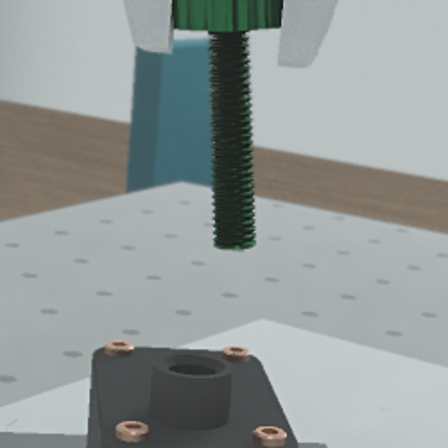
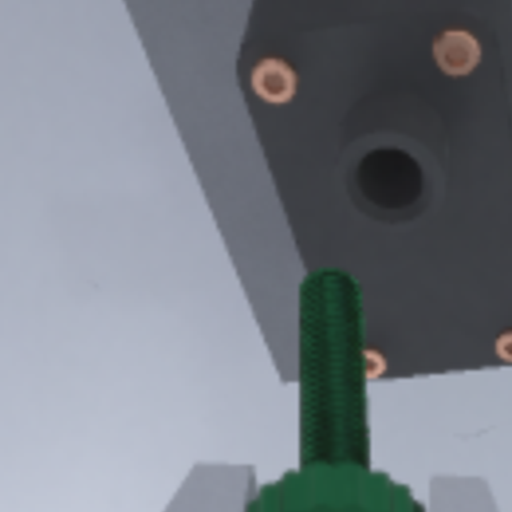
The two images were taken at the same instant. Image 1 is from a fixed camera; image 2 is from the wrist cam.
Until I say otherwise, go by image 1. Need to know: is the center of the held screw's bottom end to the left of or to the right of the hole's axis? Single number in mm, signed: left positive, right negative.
-5.6

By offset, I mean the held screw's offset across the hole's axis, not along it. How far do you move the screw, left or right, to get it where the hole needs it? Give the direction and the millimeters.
5.6 mm left

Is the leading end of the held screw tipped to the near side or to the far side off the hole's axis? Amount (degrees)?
0.6° to the near side

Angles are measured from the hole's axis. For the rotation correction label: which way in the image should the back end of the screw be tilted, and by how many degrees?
Right, 6.6°
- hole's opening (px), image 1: (193, 364)
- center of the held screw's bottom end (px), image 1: (234, 245)
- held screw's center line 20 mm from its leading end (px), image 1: (231, 133)
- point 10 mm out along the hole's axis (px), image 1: (197, 312)
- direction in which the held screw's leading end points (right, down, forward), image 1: [0.02, 0.96, 0.29]
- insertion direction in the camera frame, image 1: [-0.10, 0.95, 0.29]
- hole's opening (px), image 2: (389, 184)
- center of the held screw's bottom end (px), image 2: (330, 292)
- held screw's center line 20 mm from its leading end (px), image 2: (333, 405)
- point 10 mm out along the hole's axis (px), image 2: (384, 230)
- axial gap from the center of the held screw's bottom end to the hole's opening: 23.1 mm
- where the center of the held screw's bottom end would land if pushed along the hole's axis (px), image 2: (347, 182)
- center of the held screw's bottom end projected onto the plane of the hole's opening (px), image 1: (223, 368)

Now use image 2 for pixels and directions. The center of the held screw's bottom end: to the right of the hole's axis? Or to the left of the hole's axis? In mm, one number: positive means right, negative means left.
-5.6
